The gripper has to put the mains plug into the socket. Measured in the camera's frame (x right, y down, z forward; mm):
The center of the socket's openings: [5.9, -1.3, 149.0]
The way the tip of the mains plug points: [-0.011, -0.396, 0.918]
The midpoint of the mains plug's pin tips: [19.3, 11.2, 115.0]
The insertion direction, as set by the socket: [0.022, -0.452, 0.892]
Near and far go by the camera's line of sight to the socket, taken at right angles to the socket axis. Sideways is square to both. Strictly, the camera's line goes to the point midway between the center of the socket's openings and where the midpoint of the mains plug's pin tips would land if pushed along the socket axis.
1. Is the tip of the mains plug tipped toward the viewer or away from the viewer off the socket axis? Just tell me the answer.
Away
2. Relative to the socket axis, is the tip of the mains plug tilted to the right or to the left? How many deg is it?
2° left
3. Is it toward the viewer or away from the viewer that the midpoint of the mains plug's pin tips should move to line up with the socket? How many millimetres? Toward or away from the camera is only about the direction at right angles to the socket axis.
2.0 mm away
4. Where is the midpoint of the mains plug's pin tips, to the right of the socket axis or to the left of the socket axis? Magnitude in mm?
14.7 mm right
